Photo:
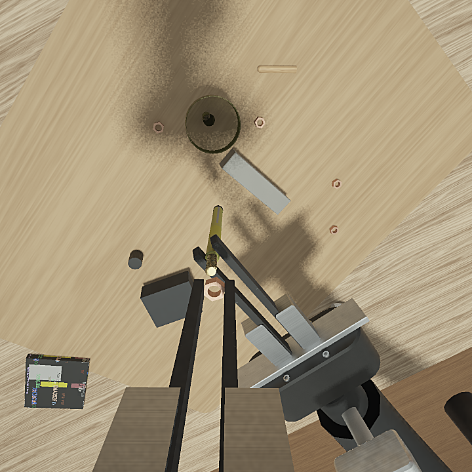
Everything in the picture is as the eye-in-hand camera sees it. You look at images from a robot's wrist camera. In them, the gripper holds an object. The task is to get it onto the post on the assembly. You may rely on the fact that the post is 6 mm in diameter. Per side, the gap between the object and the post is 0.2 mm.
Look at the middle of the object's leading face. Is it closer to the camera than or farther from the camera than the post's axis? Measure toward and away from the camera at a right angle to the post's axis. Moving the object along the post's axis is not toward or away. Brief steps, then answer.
Leading end at (214, 286), post at (210, 271)
Gap along the axis ≈ 11.5 mm
Pushed straight on, it lands at (215, 275)
Its miss has a component of 3.8 px farther from the camera
Scale that way ≈ 1.7 px/mm
Offset = 3.8 / 1.7 = 2.2 mm
Final answer: farther

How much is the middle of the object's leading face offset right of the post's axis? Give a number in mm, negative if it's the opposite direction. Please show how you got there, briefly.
Leading end at (214, 286), post at (210, 271)
Gap along the axis ≈ 11.5 mm
Pushed straight on, it lands at (215, 275)
Its miss has a component of 5.3 px right
Scale that way ≈ 1.89 px/mm
Offset = 5.3 / 1.89 = 2.8 mm
Final answer: +2.8

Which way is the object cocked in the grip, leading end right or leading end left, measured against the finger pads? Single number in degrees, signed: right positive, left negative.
0

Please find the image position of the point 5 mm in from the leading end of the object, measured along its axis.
(214, 291)

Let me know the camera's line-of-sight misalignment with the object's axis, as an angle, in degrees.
29°

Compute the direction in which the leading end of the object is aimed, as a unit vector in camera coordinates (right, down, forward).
[-0.02, -0.35, 0.94]

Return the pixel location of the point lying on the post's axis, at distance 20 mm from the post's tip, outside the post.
(208, 290)

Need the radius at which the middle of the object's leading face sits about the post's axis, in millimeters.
3.6 mm
